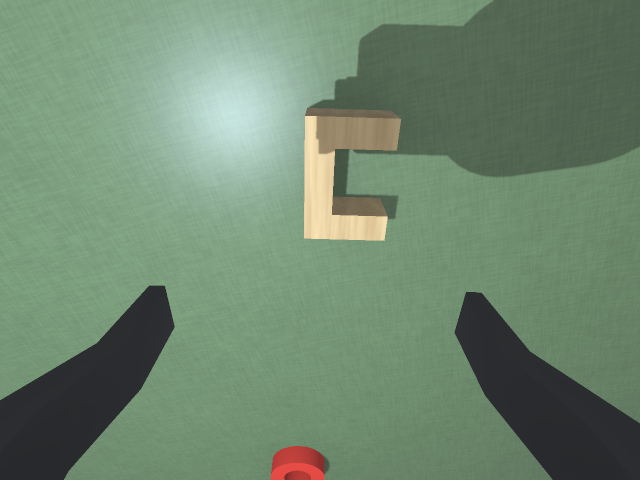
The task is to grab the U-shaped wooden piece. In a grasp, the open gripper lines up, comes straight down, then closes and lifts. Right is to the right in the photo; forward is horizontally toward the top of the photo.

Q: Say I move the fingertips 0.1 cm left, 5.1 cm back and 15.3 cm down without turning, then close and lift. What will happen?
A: A finger hits the U-shaped wooden piece on the way in.
